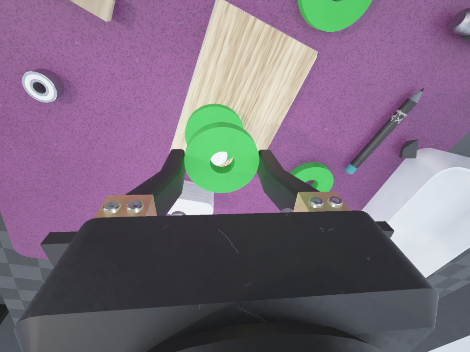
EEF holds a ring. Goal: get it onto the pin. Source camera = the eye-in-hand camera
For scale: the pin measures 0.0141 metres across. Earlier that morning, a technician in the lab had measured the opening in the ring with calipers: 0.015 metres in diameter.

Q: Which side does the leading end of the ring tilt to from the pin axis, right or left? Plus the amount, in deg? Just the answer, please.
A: 0 deg
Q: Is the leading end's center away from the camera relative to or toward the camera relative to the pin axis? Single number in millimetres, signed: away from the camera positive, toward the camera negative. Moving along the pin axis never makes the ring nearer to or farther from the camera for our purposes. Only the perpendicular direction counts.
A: 0.3
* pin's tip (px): (216, 155)
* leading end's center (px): (221, 156)
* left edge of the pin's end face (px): (205, 156)
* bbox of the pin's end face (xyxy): [205, 145, 227, 165]
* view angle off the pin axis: 27 deg
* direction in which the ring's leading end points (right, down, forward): [-0.10, -0.53, 0.84]
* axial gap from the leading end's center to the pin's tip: 0.9 mm
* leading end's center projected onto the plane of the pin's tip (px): (221, 155)
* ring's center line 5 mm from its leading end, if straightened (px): (222, 160)
